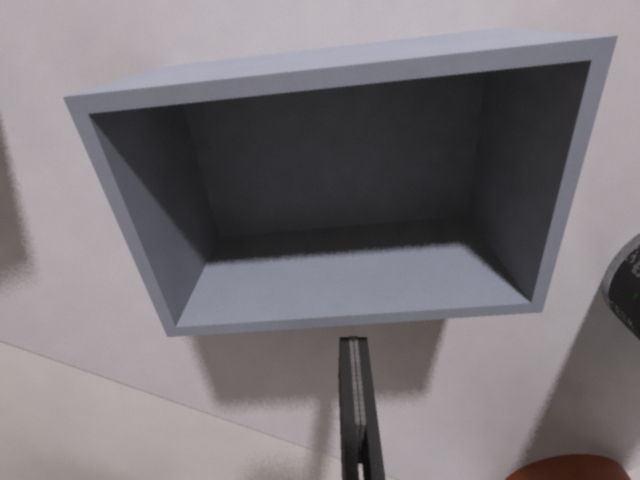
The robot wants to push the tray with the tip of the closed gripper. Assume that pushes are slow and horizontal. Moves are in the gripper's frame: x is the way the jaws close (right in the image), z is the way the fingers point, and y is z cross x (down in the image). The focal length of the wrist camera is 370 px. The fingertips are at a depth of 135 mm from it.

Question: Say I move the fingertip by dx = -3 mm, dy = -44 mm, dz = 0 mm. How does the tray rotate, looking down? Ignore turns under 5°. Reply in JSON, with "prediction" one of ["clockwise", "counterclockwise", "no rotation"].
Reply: {"prediction": "no rotation"}

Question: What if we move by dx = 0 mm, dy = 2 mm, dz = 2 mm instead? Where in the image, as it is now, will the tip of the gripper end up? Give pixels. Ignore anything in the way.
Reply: (351, 354)
